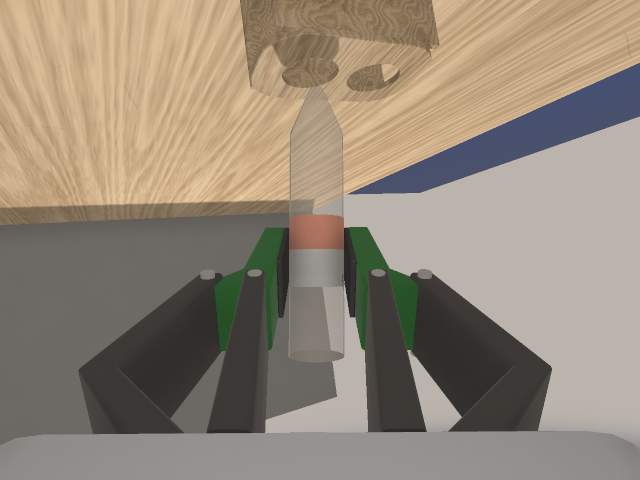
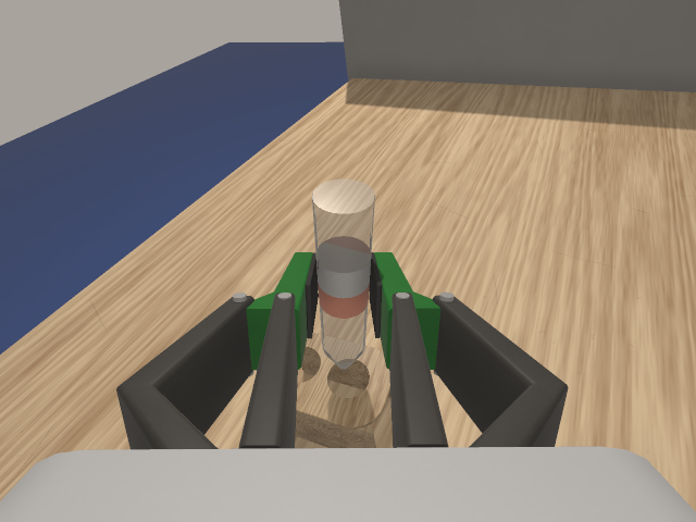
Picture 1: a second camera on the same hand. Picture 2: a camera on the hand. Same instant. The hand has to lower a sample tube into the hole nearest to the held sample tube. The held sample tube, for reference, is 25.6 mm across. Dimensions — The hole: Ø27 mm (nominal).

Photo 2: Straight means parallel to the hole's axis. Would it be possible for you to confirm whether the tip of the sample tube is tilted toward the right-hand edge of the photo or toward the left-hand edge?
It is tilted toward the left-hand edge.
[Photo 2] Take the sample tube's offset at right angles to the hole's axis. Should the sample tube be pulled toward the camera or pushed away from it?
pulled
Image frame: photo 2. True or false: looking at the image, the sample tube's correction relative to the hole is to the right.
True
